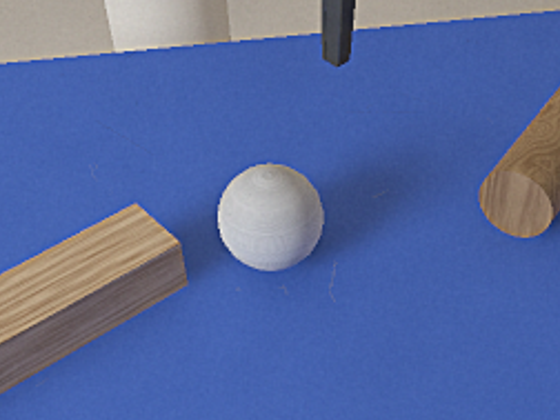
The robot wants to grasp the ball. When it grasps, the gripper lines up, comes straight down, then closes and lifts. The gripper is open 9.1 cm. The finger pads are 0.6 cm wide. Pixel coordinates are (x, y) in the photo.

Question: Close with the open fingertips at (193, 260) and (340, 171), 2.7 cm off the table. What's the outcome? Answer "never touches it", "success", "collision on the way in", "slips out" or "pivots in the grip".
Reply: success
